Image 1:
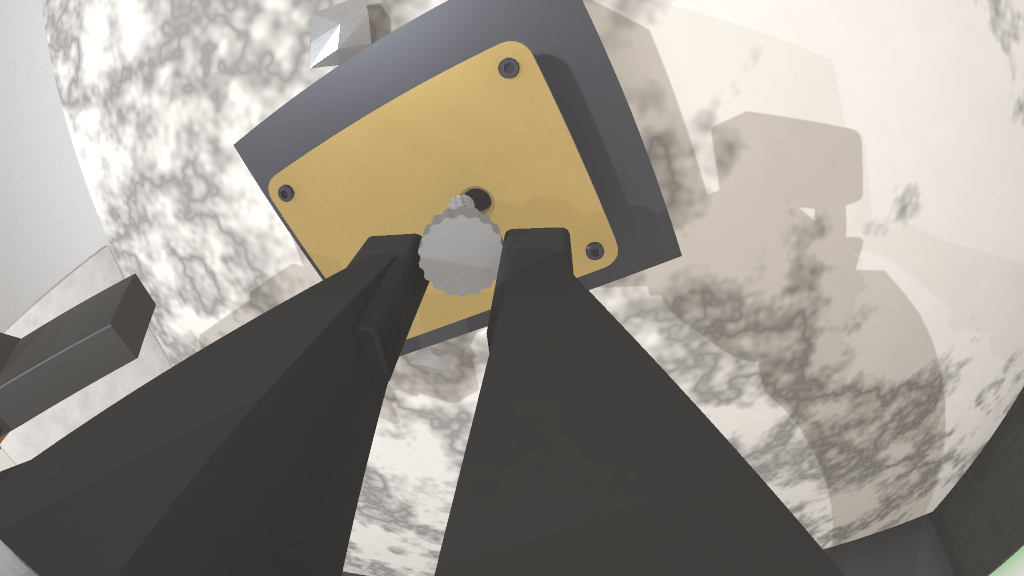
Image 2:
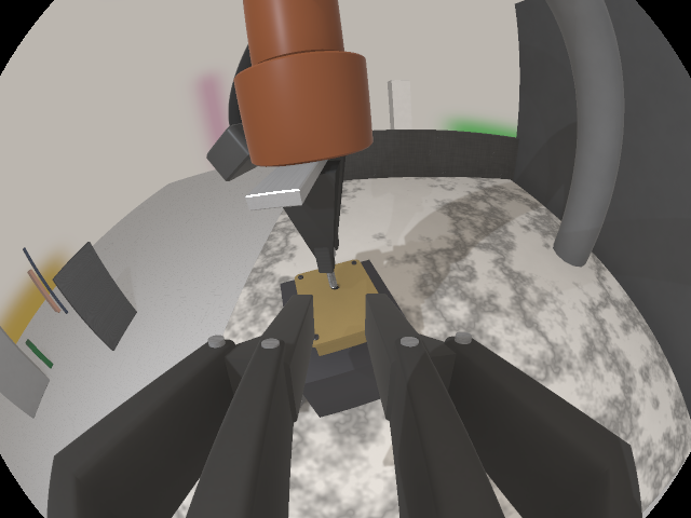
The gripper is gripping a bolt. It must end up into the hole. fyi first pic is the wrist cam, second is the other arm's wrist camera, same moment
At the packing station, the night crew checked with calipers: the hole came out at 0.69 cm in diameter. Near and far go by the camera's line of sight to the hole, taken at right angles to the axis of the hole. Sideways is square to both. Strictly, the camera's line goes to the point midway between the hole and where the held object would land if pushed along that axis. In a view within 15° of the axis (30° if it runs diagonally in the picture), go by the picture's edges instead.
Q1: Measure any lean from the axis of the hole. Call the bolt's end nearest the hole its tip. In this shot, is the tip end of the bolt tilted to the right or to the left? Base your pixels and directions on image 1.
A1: It's tilted to the left.
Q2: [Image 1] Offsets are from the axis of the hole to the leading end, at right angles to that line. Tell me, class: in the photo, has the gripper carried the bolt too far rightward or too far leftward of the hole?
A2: It has carried it too far leftward.
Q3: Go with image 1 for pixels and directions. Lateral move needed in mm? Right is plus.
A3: 2.8 mm
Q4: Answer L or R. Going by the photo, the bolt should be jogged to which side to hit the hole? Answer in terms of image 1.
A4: R
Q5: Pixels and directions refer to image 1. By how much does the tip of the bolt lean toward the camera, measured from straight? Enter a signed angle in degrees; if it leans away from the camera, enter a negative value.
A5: -9.8°
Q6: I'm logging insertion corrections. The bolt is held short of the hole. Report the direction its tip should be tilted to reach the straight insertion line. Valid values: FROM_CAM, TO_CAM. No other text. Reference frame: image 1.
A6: TO_CAM
